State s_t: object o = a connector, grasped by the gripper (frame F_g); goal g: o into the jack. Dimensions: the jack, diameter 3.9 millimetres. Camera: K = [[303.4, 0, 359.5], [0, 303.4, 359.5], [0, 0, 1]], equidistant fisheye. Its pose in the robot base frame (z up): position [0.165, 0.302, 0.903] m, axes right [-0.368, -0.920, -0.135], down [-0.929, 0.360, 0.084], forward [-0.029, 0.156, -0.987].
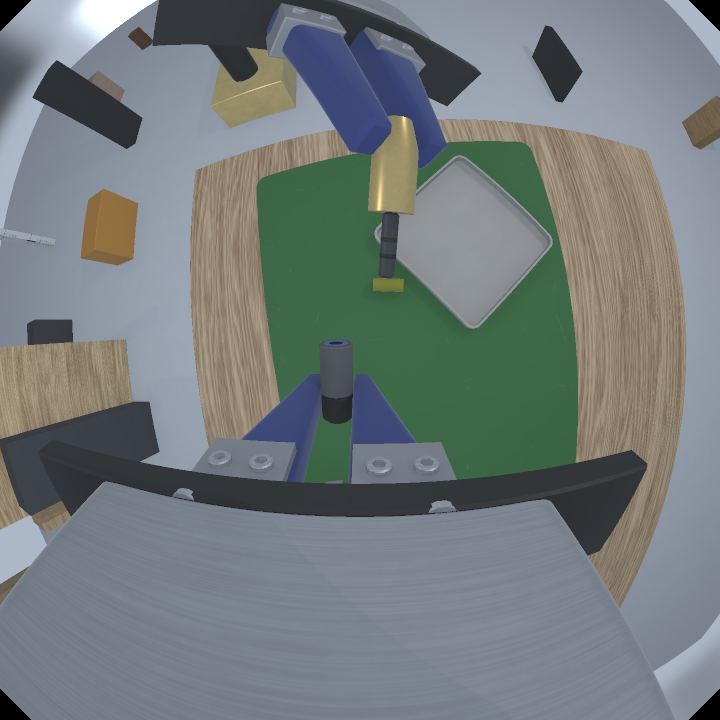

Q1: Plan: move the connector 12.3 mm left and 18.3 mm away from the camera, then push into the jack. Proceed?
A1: No. Tilt the connector's back end 3 degrees left and 8 degrees away from the camera, pivoting on its tip. Then make that move, and push it straight in.
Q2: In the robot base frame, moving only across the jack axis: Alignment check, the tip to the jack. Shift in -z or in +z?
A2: -z
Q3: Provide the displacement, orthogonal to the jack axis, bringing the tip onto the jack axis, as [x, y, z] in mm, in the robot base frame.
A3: [9.1, 12.2, -15.9]
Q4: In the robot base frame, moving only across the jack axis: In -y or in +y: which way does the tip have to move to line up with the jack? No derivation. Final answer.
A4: +y
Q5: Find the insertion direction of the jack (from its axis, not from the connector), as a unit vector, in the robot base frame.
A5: [-0.89, 0.39, -0.22]
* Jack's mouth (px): [336, 343]
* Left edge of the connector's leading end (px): [380, 276]
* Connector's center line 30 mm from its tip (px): [395, 140]
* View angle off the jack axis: 76 degrees
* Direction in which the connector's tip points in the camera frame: [-0.06, 0.90, 0.43]
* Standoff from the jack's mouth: 19.2 mm
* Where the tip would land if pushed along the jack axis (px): [384, 362]
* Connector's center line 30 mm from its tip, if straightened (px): [386, 145]
